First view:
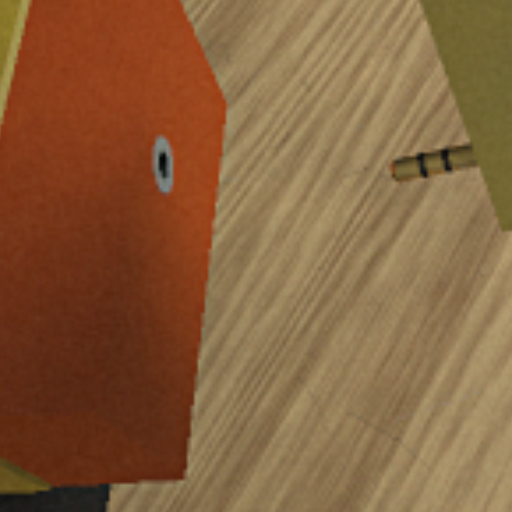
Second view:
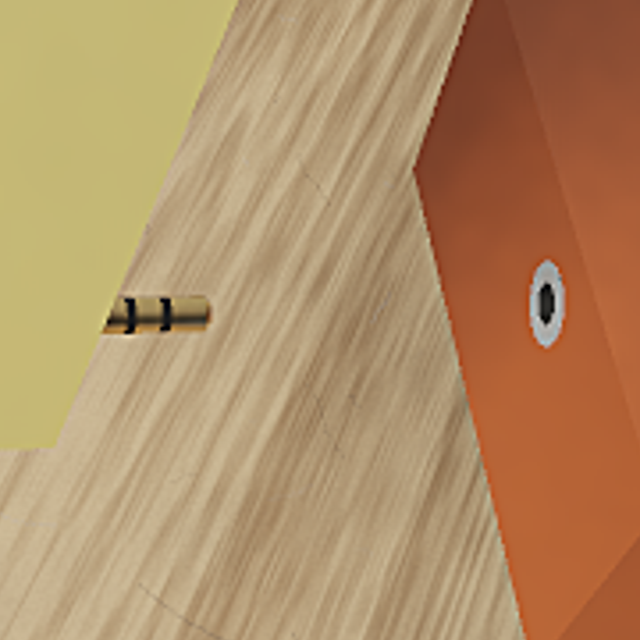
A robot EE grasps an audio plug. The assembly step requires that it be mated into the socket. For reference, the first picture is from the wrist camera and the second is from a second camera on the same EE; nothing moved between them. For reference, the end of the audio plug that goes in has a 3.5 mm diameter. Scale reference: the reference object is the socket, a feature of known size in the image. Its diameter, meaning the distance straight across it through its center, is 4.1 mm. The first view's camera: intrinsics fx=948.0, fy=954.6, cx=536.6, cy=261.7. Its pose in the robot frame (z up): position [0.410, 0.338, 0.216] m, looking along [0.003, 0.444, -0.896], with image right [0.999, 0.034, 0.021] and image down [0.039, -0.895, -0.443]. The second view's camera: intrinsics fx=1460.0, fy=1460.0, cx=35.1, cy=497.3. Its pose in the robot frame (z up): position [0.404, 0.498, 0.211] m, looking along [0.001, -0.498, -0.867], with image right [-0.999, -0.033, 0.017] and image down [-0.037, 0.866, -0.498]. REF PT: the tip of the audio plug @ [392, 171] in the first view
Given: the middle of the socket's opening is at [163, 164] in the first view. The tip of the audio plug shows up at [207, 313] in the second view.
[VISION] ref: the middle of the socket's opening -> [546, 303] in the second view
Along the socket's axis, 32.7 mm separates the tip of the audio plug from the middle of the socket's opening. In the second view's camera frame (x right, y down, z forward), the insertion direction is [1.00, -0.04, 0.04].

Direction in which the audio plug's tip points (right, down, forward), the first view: [-0.98, 0.20, 0.06]
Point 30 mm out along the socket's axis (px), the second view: [239, 313]
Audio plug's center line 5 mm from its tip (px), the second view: [158, 314]
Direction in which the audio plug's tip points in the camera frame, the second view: [0.97, -0.05, 0.23]
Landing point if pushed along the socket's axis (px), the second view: [538, 303]
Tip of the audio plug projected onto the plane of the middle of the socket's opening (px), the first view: [166, 179]

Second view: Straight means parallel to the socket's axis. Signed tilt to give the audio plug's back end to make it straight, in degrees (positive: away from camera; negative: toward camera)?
+11°

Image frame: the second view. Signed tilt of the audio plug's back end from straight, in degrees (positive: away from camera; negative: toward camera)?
-11°

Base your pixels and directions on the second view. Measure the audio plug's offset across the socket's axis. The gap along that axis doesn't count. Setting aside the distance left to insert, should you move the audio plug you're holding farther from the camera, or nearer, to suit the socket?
Nearer

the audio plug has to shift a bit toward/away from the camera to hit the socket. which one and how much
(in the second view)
toward, 2 mm
